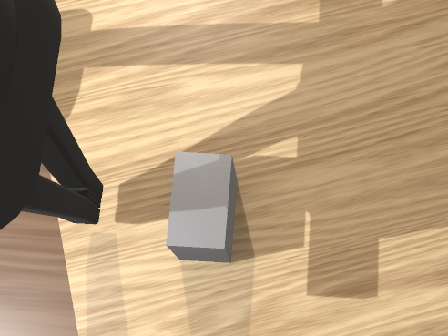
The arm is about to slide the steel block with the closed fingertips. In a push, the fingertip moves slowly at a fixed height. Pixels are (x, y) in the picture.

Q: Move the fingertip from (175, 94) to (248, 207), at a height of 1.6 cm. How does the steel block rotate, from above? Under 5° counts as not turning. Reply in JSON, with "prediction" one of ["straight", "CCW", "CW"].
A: {"prediction": "CW"}
